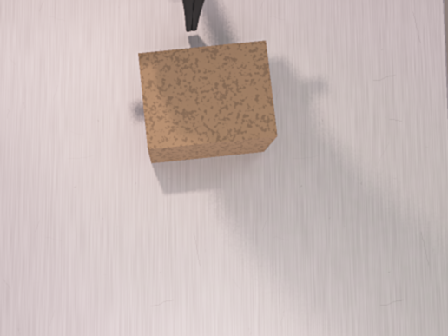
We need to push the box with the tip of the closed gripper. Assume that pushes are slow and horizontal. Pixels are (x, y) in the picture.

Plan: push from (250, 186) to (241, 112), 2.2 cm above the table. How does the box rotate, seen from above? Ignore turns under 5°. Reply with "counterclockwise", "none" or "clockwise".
counterclockwise

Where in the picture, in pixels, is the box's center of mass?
(205, 105)

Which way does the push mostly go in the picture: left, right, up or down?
up
